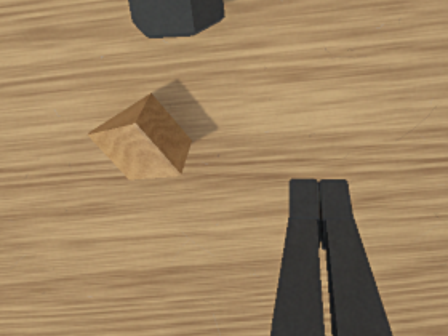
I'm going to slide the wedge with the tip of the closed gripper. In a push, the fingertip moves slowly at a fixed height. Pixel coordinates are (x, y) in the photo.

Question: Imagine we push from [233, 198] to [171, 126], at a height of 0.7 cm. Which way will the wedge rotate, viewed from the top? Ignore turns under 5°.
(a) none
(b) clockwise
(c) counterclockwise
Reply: c
